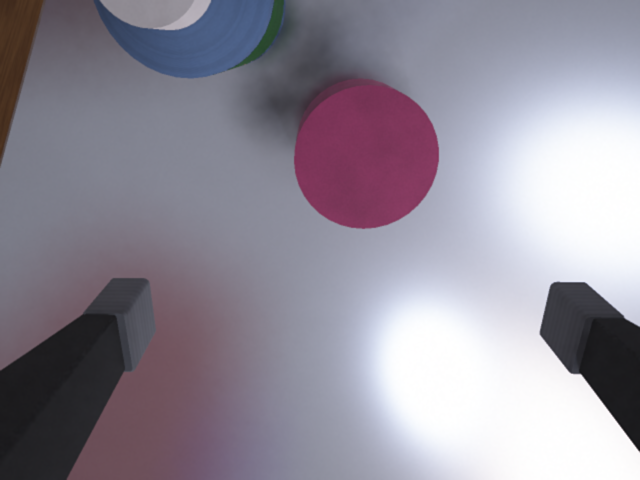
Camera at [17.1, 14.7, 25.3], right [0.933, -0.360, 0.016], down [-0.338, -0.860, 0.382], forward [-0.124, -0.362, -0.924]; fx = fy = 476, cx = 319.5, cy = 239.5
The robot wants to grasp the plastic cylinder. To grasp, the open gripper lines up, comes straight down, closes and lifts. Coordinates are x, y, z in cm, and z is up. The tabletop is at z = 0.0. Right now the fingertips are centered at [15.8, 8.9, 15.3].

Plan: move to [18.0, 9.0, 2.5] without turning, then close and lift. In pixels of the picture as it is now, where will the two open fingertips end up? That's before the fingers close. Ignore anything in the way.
[272, 153] and [468, 156]

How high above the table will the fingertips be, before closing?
2.5 cm

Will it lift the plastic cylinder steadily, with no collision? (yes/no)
yes

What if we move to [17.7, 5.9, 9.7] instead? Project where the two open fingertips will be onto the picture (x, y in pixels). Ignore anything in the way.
[286, 278] and [542, 280]

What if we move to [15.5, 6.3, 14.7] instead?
[195, 374] and [540, 375]
